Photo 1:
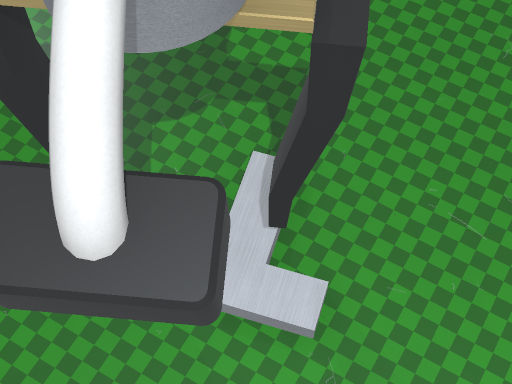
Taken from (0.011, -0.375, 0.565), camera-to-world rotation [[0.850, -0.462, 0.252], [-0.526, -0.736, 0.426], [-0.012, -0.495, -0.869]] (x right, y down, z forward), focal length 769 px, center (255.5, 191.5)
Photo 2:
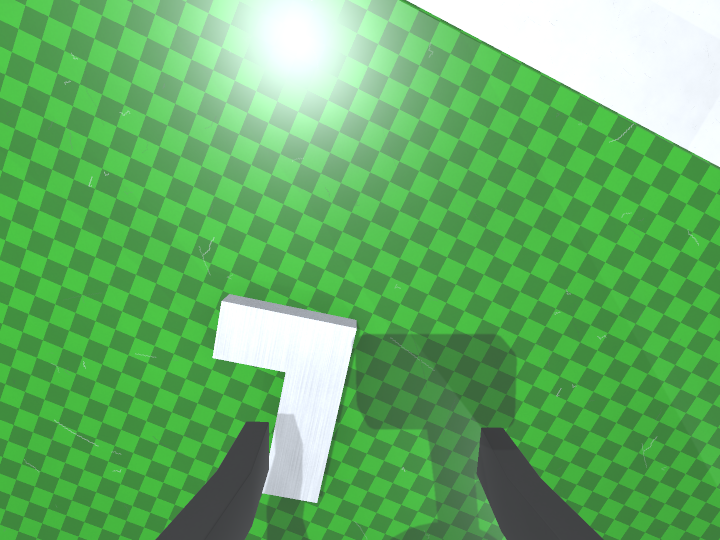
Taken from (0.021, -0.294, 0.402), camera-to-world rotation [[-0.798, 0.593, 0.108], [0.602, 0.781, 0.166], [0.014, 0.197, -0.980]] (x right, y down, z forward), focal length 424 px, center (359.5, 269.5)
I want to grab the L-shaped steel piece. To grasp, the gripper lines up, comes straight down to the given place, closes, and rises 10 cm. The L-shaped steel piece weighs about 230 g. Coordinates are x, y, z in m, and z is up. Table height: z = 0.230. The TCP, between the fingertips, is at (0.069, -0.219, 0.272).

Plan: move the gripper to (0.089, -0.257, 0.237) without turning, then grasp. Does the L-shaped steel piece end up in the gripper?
Yes.

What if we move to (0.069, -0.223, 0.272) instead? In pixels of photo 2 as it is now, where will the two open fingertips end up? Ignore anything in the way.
(262, 438) and (473, 443)

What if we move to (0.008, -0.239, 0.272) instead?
(376, 295) and (599, 302)

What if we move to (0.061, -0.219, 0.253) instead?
(295, 404) and (482, 409)
